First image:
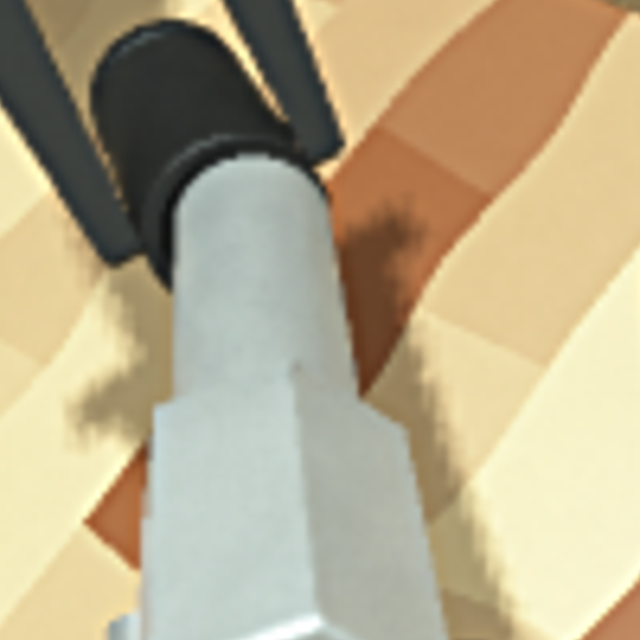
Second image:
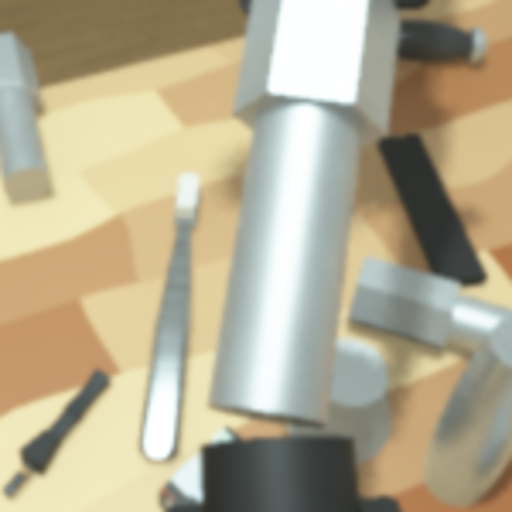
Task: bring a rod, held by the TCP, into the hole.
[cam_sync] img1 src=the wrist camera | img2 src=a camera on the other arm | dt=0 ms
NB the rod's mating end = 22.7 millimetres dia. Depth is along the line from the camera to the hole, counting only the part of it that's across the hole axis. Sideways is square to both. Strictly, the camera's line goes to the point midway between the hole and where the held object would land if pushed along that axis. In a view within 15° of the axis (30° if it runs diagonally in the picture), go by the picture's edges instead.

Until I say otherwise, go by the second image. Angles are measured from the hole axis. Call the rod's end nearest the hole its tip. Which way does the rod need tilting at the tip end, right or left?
Right
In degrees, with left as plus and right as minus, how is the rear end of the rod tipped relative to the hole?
-12°
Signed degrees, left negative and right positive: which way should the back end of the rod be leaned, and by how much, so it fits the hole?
-12°
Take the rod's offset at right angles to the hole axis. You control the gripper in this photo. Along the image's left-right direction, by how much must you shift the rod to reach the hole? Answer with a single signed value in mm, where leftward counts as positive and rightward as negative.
-1.8 mm
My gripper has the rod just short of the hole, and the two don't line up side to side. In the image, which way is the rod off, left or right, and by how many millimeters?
Left, 1.8 mm
